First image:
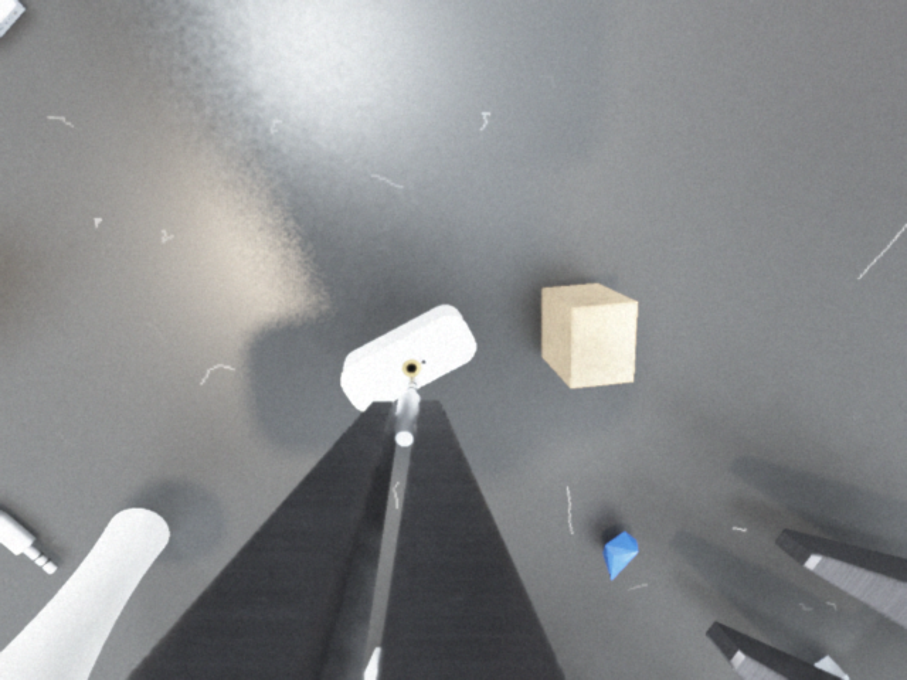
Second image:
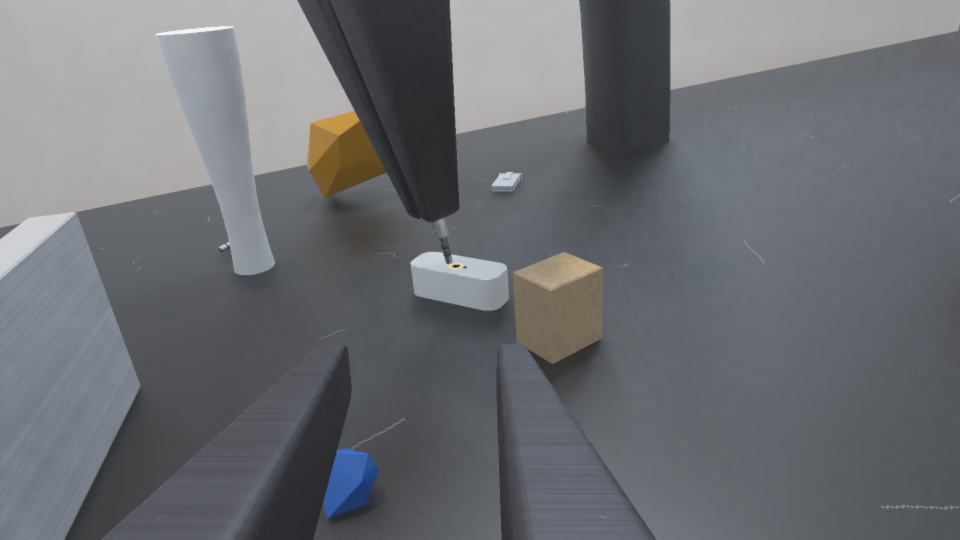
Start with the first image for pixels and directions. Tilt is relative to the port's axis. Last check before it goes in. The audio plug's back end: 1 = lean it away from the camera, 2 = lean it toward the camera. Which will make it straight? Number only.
2

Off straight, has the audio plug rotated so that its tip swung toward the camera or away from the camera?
Toward the camera

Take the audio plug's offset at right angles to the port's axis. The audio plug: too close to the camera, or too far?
Too far

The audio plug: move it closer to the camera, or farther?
Closer

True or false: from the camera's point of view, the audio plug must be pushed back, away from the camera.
False

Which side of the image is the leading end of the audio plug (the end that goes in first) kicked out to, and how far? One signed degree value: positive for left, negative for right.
-8°
